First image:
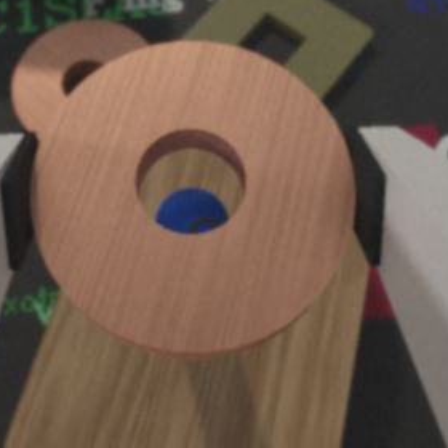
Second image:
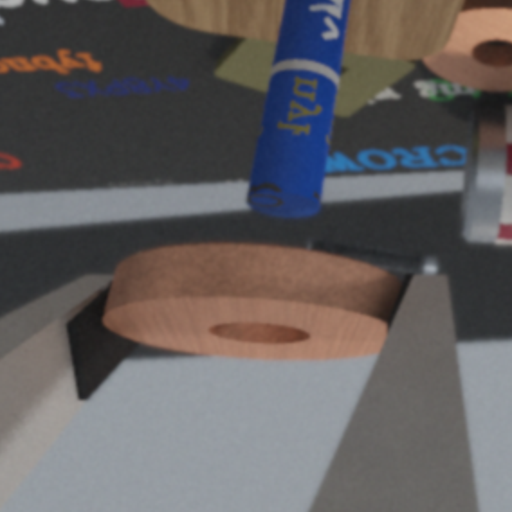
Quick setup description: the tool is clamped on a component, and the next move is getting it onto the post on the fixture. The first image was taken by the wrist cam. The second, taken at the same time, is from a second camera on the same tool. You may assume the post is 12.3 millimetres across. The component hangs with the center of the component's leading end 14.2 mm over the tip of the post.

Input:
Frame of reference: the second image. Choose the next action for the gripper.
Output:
It's lined up and straight, so push it straight on.
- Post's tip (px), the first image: (192, 223)
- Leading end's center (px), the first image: (191, 197)
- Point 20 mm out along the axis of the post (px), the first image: (190, 181)
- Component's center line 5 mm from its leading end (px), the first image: (190, 185)
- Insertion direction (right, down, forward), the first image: [0.05, 0.49, 0.87]
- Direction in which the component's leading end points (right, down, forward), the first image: [0.05, 0.49, 0.87]
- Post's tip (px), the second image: (283, 205)
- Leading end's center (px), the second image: (268, 286)
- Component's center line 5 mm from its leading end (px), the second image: (263, 316)
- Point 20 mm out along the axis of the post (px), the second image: (263, 322)
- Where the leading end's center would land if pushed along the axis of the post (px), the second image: (282, 204)
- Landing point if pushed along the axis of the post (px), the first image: (192, 225)
